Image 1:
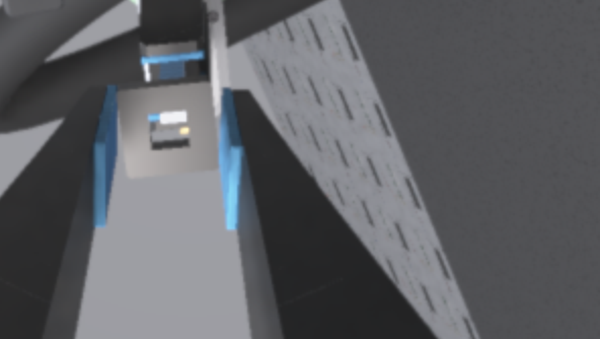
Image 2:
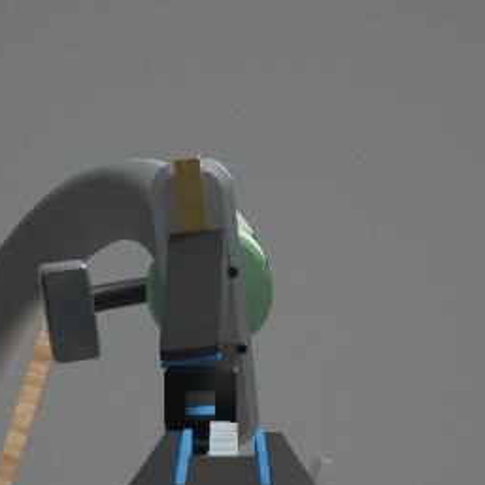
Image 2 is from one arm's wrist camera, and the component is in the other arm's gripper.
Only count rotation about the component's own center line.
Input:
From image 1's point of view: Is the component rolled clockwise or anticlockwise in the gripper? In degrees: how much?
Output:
anticlockwise, 7°
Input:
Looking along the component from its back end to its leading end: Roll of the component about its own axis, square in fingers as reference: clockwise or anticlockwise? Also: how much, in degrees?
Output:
anticlockwise, 7°
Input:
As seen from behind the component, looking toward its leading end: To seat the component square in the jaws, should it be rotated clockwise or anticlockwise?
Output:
clockwise
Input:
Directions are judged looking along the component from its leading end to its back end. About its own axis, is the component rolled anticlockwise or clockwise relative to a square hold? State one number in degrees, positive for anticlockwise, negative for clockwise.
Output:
-7
